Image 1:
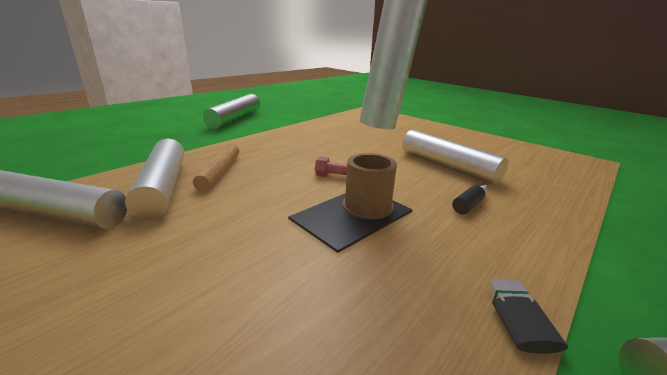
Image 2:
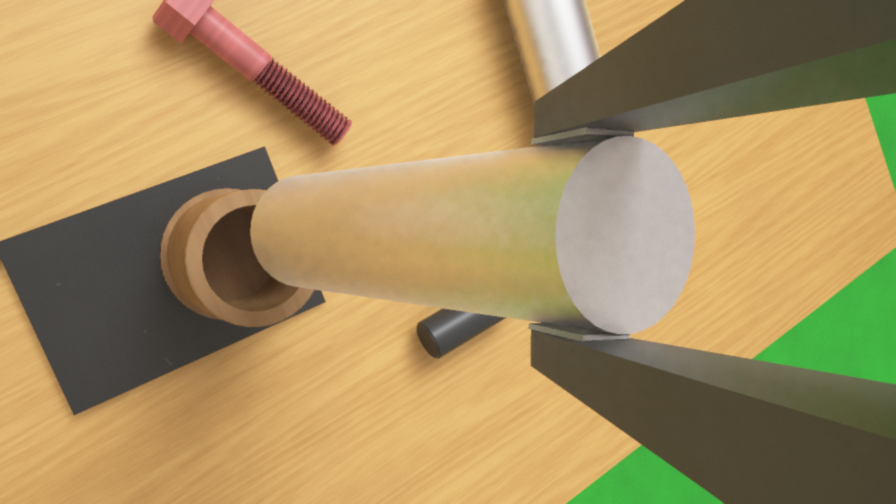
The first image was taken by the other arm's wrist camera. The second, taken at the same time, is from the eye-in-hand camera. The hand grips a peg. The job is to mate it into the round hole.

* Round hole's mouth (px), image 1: (372,161)
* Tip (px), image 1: (377,124)
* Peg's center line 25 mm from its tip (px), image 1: (384,94)
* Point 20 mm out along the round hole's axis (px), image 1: (374,139)
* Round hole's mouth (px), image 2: (256,258)
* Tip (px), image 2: (303,231)
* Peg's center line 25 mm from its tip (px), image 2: (346,231)
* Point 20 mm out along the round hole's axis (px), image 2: (272,260)
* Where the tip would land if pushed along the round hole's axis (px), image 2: (276,231)
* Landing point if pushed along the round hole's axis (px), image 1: (374,157)
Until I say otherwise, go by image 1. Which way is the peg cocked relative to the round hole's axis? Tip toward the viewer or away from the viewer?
Toward
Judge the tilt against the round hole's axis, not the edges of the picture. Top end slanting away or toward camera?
away
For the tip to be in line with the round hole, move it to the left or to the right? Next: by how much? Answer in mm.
1.4 mm left
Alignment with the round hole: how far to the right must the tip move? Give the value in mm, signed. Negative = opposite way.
-1.4
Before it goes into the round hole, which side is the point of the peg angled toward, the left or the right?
It's angled toward the left.
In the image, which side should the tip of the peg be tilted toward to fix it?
Right
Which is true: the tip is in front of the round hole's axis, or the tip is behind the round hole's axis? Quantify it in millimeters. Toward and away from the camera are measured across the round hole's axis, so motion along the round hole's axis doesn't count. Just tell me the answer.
10.3 mm behind
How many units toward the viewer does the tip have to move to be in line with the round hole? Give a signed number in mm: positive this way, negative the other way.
10.3
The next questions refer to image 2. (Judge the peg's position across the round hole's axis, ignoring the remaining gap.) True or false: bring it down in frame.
True
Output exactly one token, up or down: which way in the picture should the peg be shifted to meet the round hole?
down
